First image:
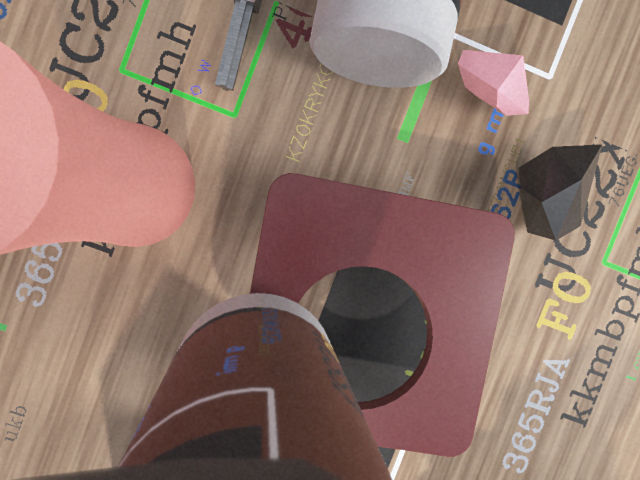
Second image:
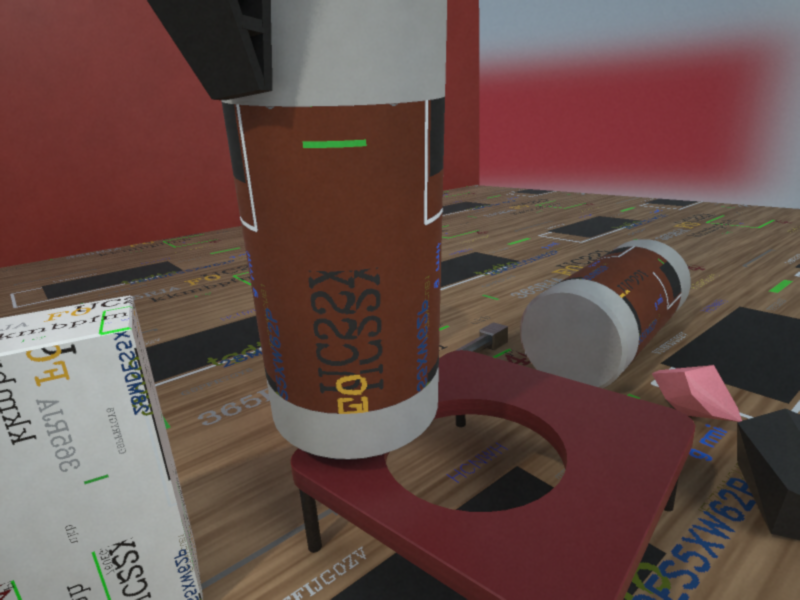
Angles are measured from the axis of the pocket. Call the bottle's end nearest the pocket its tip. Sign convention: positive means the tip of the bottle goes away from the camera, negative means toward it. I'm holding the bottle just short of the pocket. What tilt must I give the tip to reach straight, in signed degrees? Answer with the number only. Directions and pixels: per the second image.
-6
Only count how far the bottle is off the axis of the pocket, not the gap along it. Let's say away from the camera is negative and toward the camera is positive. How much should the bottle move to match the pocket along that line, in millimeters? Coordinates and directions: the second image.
+14.9 mm
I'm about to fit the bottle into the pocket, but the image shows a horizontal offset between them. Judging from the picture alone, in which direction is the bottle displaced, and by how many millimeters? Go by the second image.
Left, 39.7 mm.
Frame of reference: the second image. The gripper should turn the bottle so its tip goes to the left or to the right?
So the tip goes to the right.
